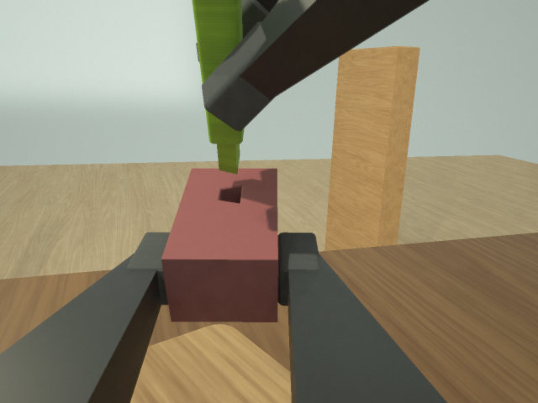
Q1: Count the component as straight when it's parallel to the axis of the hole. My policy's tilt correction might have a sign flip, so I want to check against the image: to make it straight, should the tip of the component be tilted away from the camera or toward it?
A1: The tip should be tilted toward the camera.
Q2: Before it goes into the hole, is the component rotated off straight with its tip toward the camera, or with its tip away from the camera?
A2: It's rotated with its tip away from the camera.
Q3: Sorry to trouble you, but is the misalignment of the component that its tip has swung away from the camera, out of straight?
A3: Yes
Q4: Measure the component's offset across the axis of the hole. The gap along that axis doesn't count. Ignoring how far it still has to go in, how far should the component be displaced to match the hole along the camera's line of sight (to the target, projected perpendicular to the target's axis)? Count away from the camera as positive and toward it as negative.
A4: -4 mm
